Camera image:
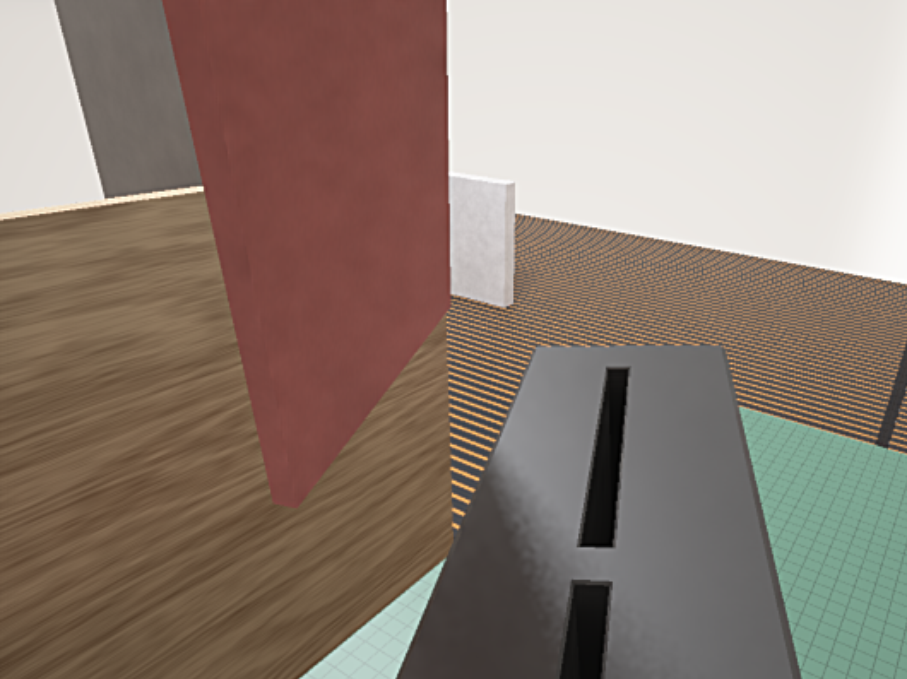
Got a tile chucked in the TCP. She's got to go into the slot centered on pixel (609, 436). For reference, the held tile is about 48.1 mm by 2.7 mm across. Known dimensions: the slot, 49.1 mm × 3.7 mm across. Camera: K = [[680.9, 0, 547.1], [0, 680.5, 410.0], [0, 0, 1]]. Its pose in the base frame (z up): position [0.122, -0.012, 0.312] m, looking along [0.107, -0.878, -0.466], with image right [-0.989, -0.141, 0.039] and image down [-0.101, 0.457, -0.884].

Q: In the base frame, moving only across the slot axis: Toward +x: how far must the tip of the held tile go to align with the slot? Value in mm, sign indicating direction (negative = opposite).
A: -29
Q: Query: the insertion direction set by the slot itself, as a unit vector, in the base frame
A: [-0.10, 0.00, -0.99]
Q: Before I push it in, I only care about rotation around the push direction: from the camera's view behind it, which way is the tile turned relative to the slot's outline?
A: Clockwise
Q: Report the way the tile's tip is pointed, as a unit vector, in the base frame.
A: [0.05, -0.12, -0.99]
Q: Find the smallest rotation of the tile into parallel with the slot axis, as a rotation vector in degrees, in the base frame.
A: [7, 9, -1]
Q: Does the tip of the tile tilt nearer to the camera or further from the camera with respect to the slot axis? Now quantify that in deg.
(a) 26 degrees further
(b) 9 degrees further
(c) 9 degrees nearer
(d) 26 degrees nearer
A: b
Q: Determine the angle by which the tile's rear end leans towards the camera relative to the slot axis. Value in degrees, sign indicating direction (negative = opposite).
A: 9
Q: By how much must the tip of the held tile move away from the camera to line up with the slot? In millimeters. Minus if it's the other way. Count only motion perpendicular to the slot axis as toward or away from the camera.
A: 1
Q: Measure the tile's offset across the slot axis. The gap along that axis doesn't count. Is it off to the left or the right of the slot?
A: left
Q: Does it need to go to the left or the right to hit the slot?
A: right
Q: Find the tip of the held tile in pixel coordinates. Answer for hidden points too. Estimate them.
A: [381, 385]
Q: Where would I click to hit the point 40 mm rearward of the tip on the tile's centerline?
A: [352, 41]
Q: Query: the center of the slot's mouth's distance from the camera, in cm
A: 9.8 cm
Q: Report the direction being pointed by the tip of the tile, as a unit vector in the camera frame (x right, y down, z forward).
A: [-0.07, 0.81, 0.58]
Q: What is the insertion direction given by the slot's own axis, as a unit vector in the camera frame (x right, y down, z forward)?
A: [0.06, 0.89, 0.45]
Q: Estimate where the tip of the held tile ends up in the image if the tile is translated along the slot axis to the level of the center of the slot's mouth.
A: [396, 462]
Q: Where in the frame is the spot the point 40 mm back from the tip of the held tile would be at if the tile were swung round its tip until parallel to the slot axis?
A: [314, 38]
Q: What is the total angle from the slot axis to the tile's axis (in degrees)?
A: 11 degrees
